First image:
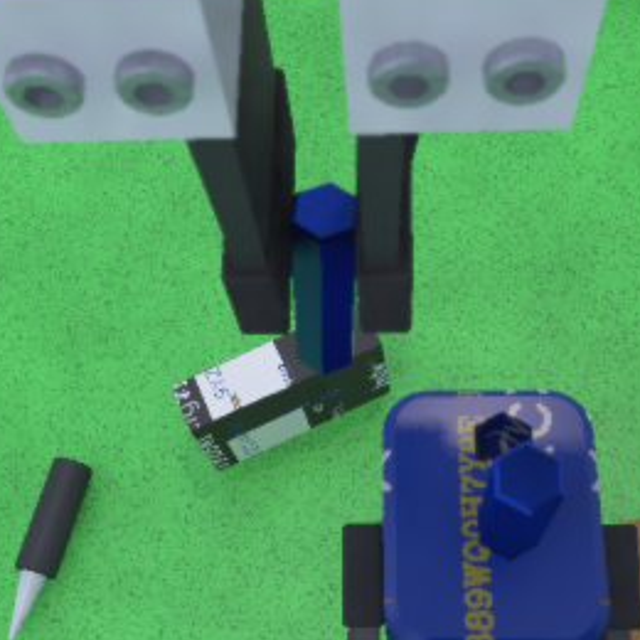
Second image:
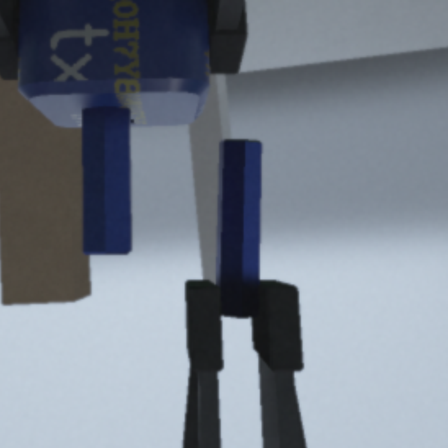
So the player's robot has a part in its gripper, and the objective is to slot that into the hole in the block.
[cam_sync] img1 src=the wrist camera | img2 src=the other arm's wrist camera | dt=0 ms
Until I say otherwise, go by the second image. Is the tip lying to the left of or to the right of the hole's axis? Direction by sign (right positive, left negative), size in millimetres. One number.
24.6
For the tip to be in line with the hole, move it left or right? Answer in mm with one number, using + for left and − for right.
24.6
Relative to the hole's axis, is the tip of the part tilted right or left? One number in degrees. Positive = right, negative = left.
4
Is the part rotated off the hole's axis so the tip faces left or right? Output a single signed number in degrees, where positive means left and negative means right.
-4
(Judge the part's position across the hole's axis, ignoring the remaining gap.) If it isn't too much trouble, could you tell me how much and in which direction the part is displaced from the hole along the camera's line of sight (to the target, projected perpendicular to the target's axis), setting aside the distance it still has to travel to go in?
13.9 mm away from the camera
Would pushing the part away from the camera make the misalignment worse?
Yes
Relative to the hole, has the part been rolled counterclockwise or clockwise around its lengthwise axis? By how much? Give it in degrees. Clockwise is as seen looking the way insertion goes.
Clockwise, 6°
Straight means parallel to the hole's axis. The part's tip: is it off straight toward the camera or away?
Toward, by 4°.
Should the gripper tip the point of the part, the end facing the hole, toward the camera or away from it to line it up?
Away from it
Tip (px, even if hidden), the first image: [326, 350]
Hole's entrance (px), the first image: [503, 442]
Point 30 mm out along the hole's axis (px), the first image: [529, 356]
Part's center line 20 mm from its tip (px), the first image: [325, 276]
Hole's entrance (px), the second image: [112, 121]
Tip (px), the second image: [240, 140]
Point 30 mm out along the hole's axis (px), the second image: [114, 289]
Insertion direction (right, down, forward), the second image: [-0.01, -0.98, 0.20]
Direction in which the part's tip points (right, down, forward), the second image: [0.05, -0.99, 0.13]
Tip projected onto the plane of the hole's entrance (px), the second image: [239, 129]
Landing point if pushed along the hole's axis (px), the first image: [327, 356]
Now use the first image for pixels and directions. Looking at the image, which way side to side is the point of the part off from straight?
Left
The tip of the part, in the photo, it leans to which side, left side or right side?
left
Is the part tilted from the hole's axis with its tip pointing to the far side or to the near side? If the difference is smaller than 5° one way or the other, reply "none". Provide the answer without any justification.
none
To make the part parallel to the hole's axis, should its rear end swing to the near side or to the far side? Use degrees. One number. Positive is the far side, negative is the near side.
-4
